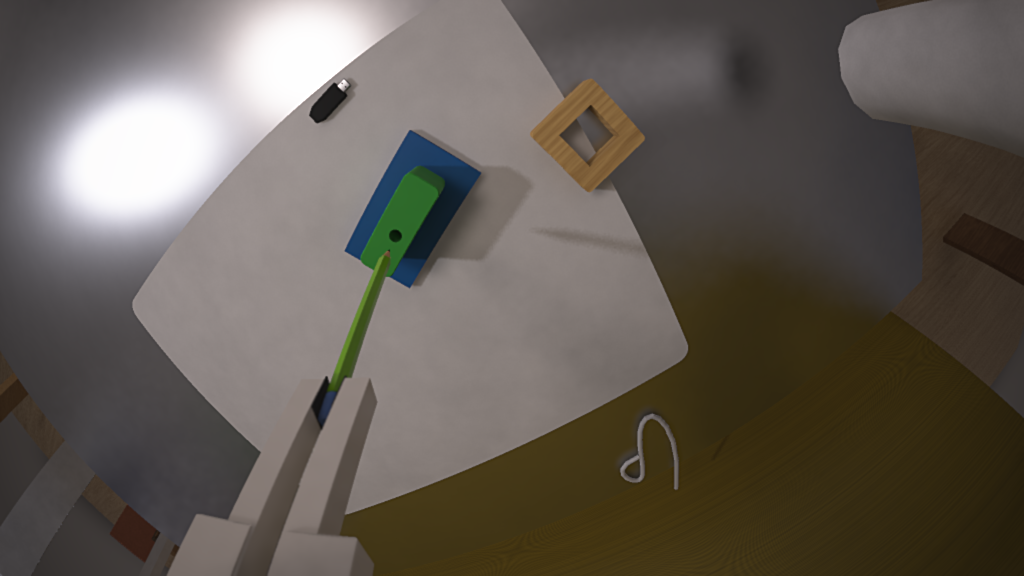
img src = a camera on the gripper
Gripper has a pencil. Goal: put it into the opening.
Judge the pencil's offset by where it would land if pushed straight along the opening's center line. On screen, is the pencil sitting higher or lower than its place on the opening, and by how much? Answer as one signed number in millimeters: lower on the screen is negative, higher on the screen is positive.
-2.8 mm
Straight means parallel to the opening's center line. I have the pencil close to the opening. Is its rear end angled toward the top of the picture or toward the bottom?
Bottom
